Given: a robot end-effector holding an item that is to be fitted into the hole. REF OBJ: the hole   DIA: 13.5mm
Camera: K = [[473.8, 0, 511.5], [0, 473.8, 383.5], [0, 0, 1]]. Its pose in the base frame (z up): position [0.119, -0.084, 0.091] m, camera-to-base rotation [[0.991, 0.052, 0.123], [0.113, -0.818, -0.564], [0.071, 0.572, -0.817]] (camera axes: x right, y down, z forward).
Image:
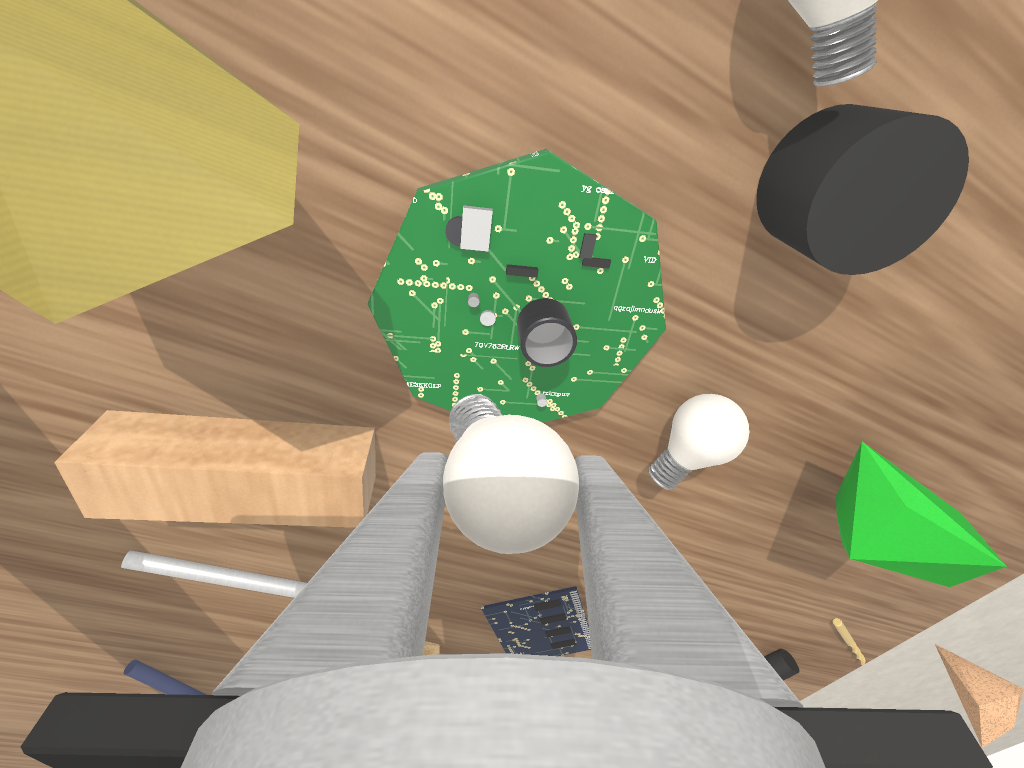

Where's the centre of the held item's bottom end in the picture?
x=472, y=416
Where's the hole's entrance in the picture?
x=549, y=343
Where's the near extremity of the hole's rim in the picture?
x=547, y=323
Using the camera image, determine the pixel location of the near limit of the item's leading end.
x=467, y=394
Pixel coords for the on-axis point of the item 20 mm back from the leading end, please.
x=499, y=462
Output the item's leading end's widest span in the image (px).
49
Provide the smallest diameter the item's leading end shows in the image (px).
42
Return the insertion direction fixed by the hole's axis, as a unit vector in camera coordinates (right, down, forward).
[-0.07, -0.57, 0.82]
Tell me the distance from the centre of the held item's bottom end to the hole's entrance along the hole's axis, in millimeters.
28.5
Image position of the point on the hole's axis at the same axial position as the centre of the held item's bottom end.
x=565, y=405
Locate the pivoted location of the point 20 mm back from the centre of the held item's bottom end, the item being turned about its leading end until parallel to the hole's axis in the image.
x=473, y=479
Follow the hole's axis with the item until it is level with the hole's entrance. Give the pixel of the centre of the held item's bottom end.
x=472, y=352
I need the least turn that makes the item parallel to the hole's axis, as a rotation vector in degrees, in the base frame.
[11, -14, 0]
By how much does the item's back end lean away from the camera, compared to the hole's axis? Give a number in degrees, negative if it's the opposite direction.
-8
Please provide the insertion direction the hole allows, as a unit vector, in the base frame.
[0.00, 0.00, -1.00]
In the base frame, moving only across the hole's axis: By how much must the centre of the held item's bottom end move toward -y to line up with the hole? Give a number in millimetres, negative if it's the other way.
-4.4
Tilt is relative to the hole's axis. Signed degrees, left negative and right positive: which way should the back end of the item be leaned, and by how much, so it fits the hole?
-16°
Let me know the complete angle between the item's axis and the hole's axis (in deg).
18
